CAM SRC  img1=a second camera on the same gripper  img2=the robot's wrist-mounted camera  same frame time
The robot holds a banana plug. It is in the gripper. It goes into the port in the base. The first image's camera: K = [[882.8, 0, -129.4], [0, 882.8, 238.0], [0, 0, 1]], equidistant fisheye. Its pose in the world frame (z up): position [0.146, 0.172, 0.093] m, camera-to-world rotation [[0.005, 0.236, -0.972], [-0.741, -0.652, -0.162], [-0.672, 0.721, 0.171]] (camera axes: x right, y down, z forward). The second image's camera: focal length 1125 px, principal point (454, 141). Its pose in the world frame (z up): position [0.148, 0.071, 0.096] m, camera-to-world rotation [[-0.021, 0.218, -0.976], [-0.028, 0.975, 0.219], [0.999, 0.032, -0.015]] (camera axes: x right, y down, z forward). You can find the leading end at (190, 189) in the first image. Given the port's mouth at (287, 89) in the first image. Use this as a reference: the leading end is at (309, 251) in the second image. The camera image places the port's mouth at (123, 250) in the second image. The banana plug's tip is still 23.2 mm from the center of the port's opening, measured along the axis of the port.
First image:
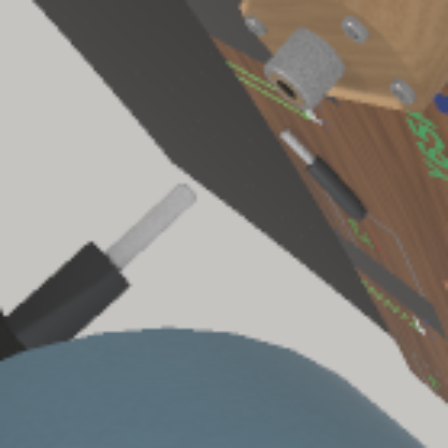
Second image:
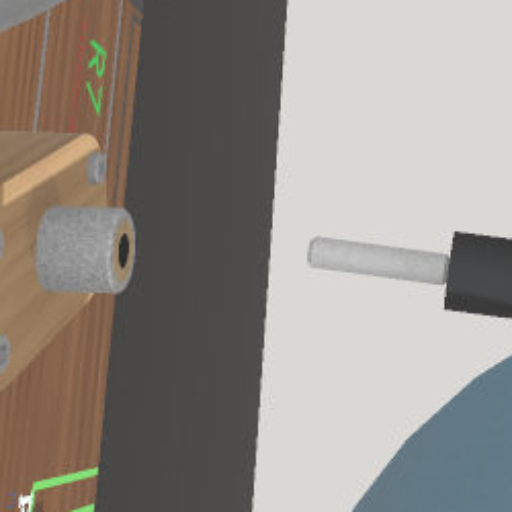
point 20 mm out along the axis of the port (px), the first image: (208, 177)
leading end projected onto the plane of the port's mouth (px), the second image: (128, 245)
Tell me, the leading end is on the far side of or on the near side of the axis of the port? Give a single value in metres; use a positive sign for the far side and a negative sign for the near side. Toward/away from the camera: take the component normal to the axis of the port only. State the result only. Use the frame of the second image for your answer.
+0.0021
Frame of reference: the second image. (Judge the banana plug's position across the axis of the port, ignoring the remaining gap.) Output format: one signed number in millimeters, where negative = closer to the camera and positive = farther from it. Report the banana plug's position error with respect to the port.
2.1
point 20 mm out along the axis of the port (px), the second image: (281, 256)
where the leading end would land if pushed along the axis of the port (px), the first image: (281, 88)
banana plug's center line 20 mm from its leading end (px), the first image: (101, 271)
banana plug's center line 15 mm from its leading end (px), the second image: (425, 267)
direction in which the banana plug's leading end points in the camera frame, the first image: [0.73, -0.67, -0.11]
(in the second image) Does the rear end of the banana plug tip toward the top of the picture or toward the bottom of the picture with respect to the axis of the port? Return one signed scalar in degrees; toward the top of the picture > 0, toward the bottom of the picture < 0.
-6
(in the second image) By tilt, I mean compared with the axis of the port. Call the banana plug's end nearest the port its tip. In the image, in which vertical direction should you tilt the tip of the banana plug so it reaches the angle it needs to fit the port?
Down
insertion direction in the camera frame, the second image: [-1.00, -0.03, 0.01]
